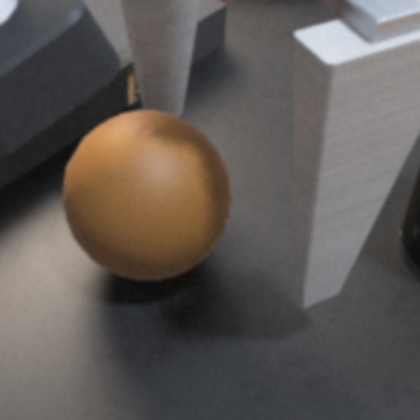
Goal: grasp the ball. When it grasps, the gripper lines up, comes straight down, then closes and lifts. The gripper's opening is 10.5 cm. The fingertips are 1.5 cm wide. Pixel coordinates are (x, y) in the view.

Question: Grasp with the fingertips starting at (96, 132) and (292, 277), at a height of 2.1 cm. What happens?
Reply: It's held firmly, and lifts cleanly.
